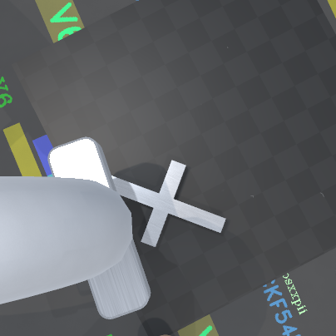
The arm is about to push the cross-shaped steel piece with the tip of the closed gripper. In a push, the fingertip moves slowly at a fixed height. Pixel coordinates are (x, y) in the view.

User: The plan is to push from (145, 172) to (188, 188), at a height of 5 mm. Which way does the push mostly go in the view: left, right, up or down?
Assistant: right

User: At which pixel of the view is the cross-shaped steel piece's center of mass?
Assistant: (163, 203)

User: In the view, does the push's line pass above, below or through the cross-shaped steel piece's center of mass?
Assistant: Above it

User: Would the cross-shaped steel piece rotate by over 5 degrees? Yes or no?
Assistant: Yes
